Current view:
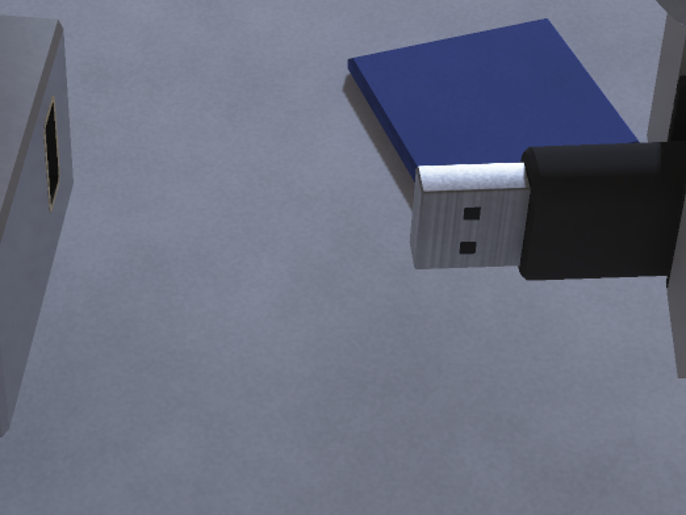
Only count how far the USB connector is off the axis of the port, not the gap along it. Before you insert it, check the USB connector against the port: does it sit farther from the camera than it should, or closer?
Closer
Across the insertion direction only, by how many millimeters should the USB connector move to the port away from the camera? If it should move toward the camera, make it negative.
+6.2 mm
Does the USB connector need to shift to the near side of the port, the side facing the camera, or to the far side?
far
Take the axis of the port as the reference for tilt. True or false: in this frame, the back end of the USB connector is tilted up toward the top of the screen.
True
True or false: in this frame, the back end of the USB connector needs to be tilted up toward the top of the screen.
False
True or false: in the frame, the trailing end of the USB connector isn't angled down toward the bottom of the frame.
True
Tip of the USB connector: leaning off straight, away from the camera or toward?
Toward
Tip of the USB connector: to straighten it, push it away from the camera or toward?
Away
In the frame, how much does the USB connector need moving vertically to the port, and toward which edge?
3.7 mm, toward the top edge
